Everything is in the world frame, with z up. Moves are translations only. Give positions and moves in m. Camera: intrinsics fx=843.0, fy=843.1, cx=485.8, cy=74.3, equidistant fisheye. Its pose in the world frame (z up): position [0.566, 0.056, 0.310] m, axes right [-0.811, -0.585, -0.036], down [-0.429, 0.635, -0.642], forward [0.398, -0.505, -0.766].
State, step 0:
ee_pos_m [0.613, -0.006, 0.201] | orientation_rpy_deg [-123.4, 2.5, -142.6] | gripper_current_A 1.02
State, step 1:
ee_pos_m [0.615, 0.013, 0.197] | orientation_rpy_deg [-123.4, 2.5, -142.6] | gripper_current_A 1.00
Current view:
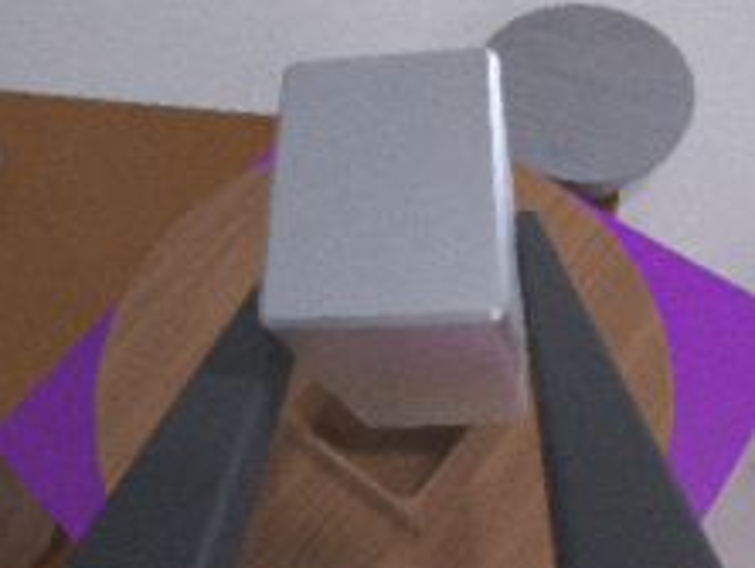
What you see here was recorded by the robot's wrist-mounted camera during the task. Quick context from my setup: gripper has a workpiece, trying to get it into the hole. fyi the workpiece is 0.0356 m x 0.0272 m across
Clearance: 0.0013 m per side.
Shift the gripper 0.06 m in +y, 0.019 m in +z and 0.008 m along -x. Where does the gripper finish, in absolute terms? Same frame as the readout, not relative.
[0.607, 0.073, 0.216]
